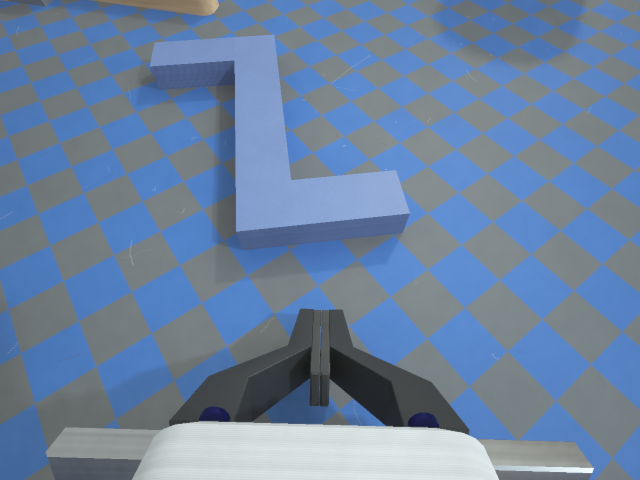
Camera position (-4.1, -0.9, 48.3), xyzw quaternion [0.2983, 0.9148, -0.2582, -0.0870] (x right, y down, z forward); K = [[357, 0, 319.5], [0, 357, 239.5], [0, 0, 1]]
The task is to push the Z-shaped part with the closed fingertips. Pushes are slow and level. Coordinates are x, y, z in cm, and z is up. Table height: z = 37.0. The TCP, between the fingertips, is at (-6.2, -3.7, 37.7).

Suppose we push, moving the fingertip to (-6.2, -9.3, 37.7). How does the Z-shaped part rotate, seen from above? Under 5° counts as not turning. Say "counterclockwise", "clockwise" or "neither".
clockwise
